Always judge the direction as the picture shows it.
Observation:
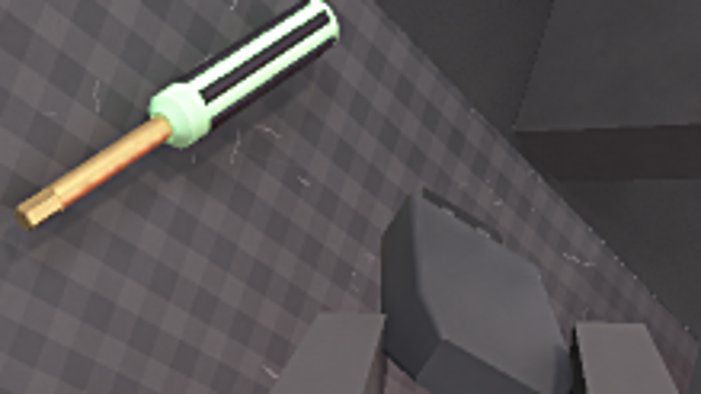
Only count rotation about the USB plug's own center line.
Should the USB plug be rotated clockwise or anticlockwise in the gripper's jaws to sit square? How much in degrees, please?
Anticlockwise, 31°
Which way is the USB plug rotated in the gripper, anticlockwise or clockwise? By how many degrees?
Clockwise, 31°
